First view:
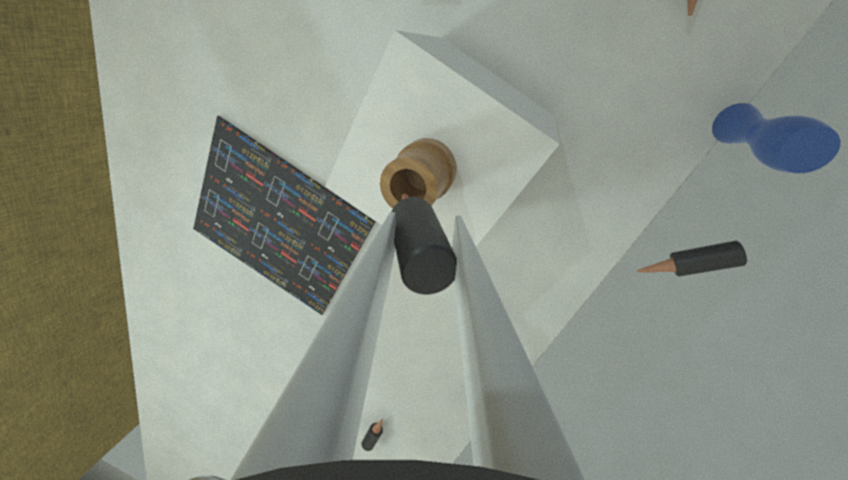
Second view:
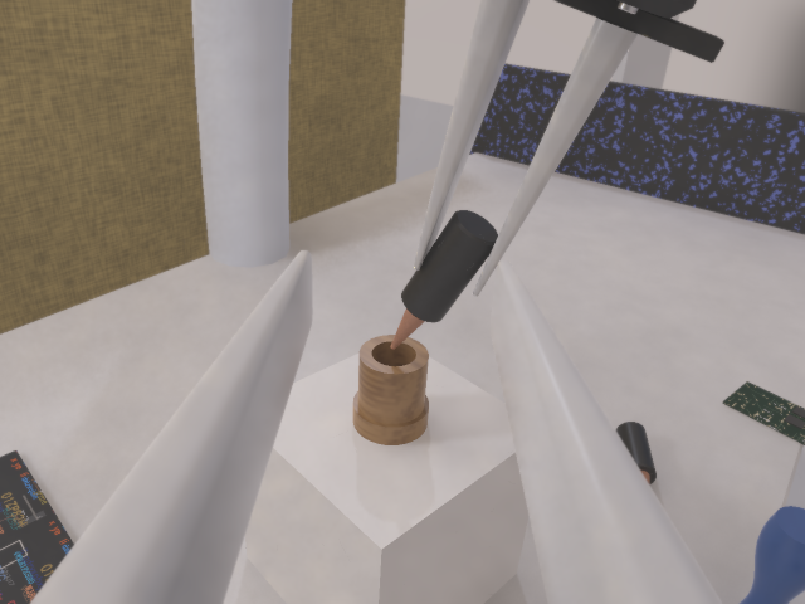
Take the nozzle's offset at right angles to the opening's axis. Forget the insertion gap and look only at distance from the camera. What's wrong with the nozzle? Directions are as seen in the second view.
Too close to the camera.

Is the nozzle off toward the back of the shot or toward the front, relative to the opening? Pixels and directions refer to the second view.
Toward the front

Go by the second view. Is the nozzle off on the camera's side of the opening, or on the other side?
the camera's side

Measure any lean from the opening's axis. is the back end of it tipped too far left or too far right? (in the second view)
right

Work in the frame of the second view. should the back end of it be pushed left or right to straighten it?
left

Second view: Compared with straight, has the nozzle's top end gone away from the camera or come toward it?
Toward
